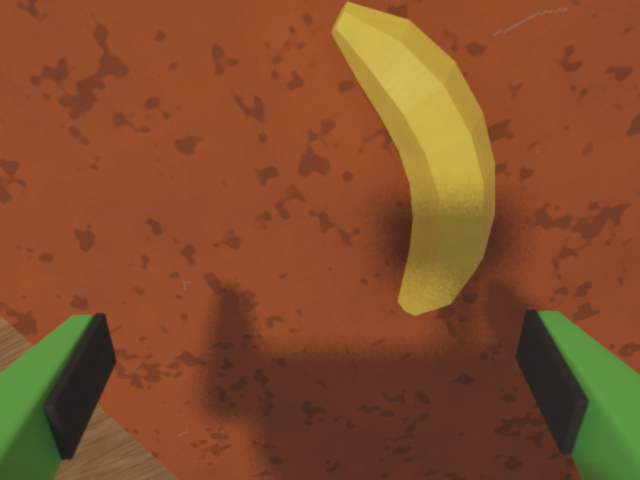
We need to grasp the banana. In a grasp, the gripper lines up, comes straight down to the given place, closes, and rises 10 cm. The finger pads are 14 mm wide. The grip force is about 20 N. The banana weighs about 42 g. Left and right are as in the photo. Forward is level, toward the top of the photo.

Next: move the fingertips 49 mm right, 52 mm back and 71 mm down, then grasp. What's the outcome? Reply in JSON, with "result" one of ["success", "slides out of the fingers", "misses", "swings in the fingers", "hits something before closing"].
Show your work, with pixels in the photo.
Open fingertips: [325, 321] and [558, 319]
Their height above the table: 9 mm
Way in: clear.
The fingers overlap it by 2 mm from their tips.
They meet a corner or a slope.
That's too steep for friction to hold.
Answer: {"result": "slides out of the fingers"}

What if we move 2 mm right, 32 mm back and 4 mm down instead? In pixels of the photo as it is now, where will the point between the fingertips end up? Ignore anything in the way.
[324, 422]

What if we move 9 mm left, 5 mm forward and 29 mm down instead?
[281, 249]

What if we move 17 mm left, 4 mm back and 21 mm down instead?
[251, 296]

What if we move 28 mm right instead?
[444, 334]
